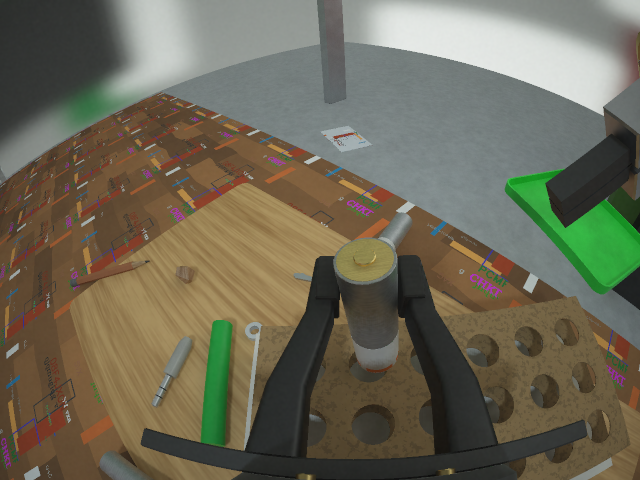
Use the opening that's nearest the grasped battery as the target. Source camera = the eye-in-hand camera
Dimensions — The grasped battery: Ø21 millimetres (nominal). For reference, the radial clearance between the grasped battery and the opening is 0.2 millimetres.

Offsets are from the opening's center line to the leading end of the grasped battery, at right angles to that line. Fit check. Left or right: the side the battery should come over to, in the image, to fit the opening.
Left
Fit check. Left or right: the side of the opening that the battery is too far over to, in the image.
Right
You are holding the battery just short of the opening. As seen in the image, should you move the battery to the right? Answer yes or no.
No
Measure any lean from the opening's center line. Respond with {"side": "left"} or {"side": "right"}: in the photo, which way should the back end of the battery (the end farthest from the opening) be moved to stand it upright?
{"side": "right"}
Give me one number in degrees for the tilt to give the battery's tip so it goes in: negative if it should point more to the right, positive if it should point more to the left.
+8°
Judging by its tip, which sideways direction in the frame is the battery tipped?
Right
